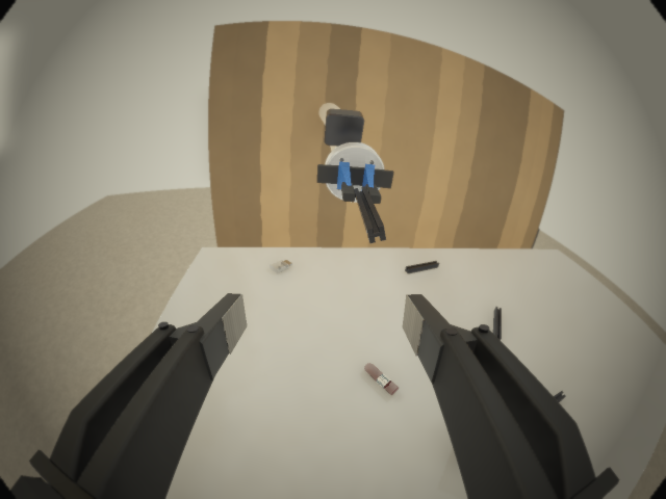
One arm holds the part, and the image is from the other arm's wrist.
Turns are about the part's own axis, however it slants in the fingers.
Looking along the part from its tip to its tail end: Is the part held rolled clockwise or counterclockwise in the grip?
counterclockwise
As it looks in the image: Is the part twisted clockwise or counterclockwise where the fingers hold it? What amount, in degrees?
19 degrees counterclockwise
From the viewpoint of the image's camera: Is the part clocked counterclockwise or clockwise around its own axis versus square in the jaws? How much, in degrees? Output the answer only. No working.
19 degrees counterclockwise
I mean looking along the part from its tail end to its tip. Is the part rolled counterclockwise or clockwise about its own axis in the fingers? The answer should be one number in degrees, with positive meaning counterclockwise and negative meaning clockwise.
-19
